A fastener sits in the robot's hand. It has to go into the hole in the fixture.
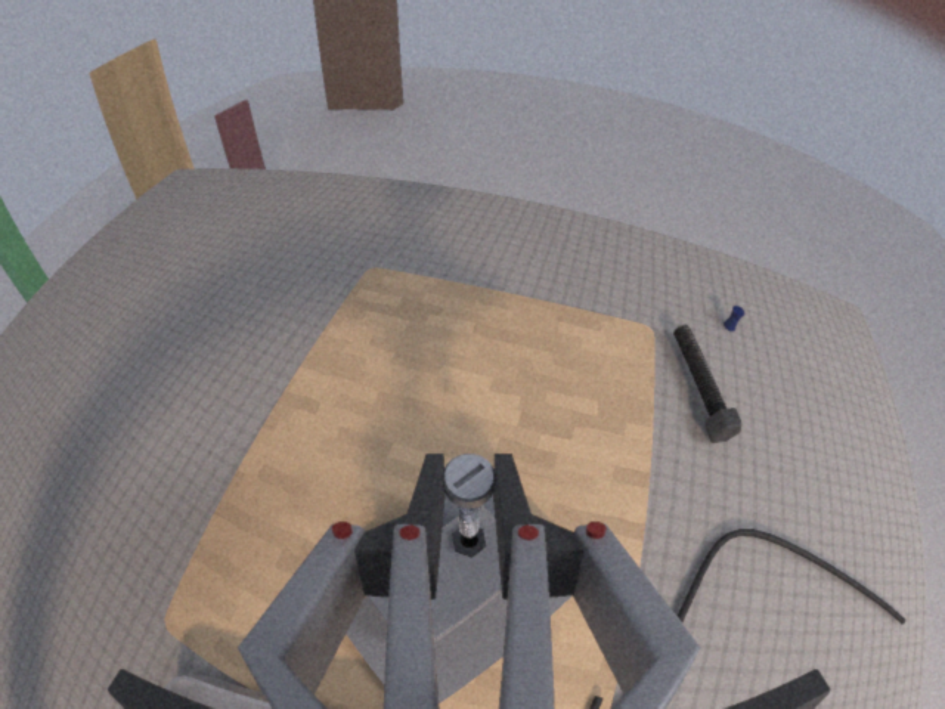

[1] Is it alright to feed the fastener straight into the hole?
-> Yes. It's lined up and straight, so guide it straight in.
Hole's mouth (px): [469, 539]
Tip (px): [469, 528]
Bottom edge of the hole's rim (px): [469, 548]
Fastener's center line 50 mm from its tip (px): [469, 484]
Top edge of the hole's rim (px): [469, 530]
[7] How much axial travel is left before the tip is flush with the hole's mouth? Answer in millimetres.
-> Unclear when looking along the axis: about 18 to 38 mm. A look from the side would settle it.
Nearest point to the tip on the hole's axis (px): [469, 528]
